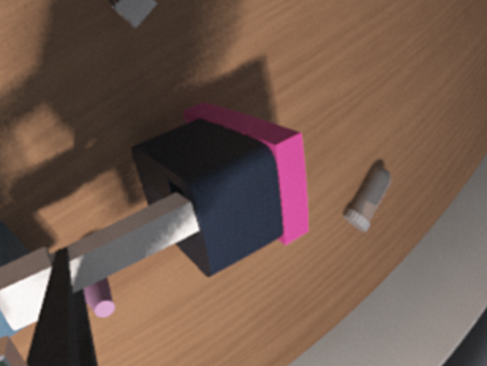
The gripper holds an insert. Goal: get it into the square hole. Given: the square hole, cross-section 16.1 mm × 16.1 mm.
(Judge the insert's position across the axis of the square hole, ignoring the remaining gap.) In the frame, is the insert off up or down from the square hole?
down
